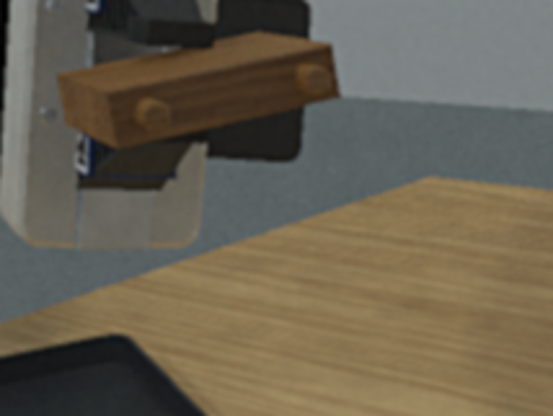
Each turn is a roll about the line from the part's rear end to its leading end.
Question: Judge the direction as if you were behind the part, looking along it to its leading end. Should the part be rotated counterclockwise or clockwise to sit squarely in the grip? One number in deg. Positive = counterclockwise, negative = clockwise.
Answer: 15
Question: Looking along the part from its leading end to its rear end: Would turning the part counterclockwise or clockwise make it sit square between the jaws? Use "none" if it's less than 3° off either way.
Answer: clockwise
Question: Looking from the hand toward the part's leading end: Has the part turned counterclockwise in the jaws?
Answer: no
